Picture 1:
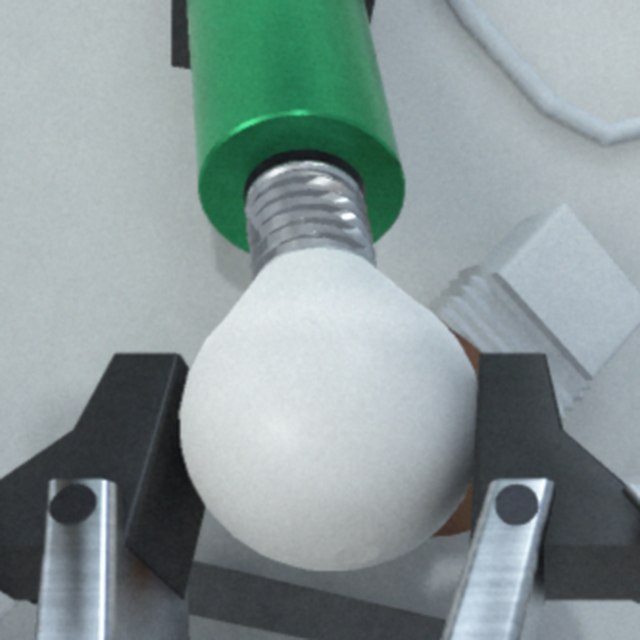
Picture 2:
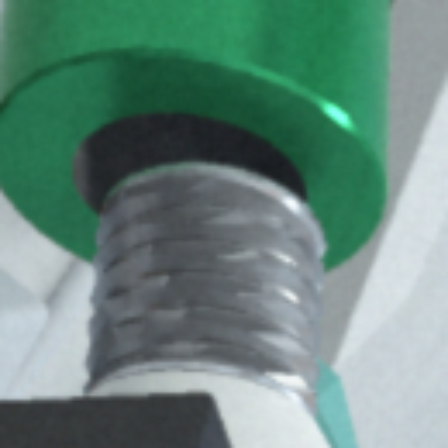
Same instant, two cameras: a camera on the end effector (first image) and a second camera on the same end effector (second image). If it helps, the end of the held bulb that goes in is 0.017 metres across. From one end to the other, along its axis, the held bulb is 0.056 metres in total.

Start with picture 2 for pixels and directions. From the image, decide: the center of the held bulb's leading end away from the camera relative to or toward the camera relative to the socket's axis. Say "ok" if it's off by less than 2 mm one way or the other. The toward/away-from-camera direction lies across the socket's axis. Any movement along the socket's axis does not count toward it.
ok

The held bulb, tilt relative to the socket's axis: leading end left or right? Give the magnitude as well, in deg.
0 deg
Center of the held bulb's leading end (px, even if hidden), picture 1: (305, 204)
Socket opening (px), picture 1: (306, 196)
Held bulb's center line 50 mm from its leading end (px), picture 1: (350, 509)
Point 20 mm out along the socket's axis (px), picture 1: (321, 299)
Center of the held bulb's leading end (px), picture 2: (213, 227)
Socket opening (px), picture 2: (191, 188)
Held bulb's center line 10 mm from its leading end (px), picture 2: (206, 344)
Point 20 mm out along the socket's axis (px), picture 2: (175, 425)
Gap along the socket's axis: 3.4 mm
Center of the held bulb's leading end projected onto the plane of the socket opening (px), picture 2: (215, 188)
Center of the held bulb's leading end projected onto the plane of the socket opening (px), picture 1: (303, 187)

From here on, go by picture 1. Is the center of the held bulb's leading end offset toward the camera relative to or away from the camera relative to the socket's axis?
Toward
